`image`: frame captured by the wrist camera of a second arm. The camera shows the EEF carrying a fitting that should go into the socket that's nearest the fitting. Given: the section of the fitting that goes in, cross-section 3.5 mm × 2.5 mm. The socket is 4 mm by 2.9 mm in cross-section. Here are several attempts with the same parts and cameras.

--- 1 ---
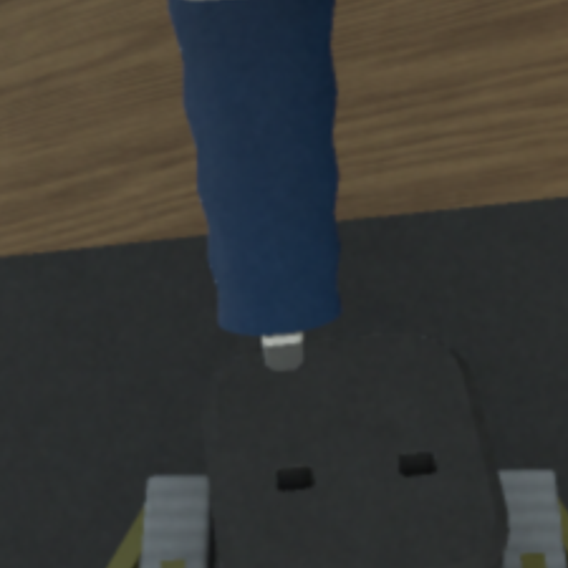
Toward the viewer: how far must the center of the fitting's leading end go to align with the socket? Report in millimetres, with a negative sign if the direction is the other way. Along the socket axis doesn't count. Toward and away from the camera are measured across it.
0

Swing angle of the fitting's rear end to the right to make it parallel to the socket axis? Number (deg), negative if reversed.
0

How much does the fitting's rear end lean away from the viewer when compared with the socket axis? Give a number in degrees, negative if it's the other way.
0

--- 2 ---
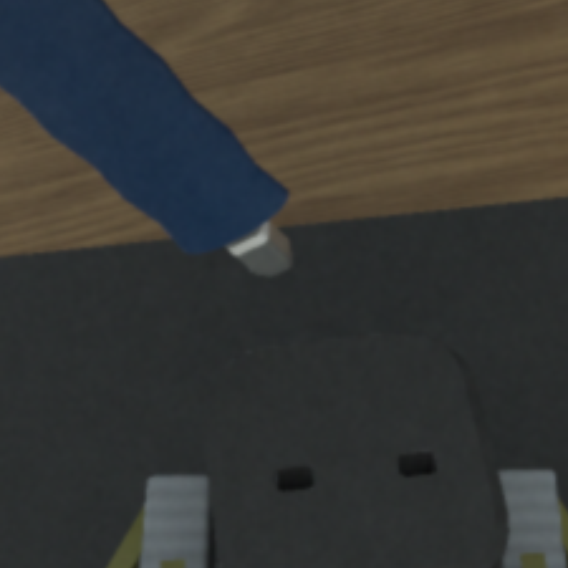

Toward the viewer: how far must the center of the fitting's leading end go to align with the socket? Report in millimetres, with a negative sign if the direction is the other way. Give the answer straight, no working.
1

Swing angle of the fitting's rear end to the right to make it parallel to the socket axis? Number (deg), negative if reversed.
33

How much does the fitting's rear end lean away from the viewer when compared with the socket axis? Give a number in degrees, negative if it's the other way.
-3

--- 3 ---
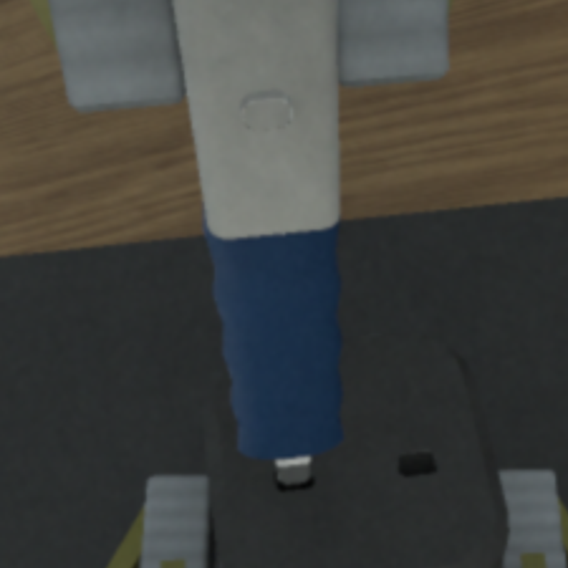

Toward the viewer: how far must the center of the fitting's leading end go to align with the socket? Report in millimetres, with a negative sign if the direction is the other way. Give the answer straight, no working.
0

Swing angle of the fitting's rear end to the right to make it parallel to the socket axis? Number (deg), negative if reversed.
0

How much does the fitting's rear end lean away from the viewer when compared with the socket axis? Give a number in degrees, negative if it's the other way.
0

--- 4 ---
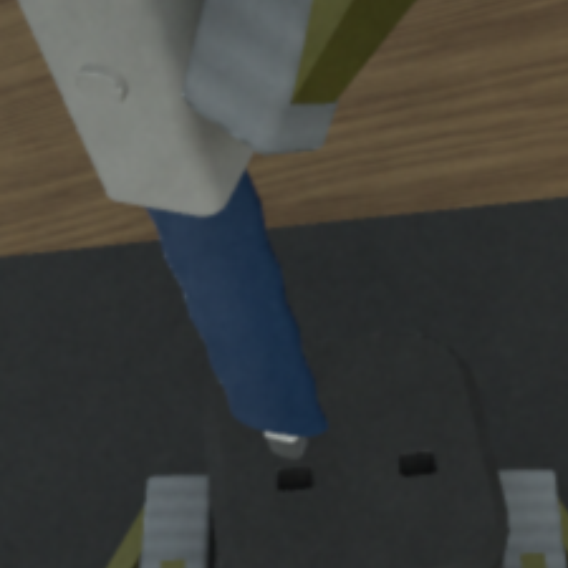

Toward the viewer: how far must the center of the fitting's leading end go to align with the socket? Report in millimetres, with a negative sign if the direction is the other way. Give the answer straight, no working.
2

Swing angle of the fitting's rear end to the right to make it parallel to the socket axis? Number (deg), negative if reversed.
9

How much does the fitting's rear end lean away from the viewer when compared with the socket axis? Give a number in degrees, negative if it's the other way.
-1

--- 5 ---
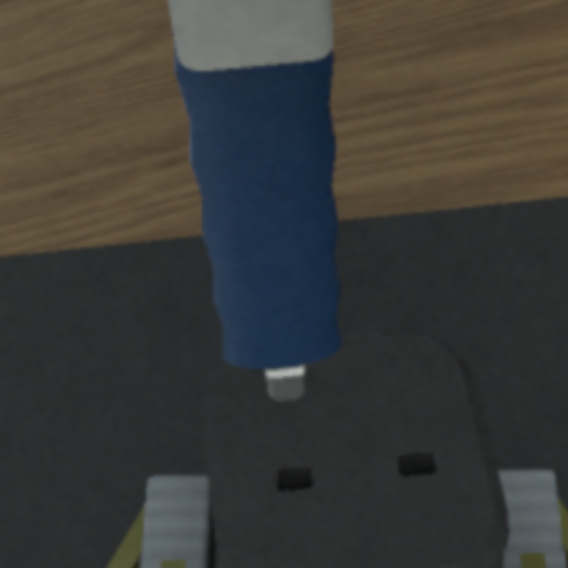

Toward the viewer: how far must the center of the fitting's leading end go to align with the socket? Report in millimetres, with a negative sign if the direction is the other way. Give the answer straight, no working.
0

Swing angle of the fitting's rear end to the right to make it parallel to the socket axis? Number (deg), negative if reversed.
0

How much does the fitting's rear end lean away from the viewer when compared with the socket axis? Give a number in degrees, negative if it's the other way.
0

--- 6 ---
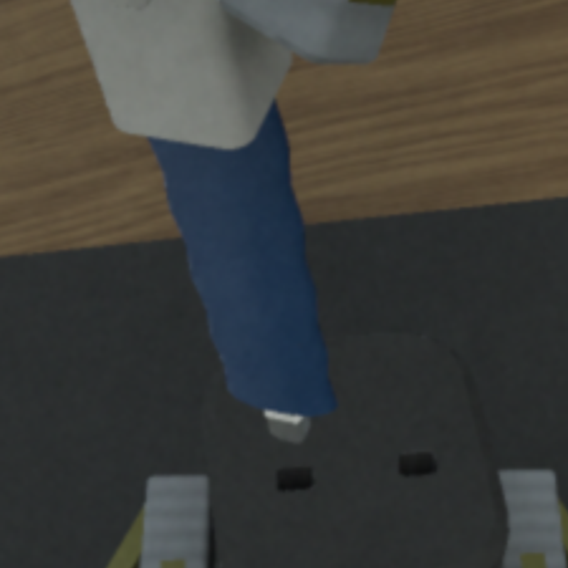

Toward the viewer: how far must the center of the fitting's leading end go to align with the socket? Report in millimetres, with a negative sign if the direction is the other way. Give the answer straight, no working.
-3

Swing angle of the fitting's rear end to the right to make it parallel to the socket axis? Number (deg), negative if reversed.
6

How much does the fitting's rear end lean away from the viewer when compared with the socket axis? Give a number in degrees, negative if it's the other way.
0
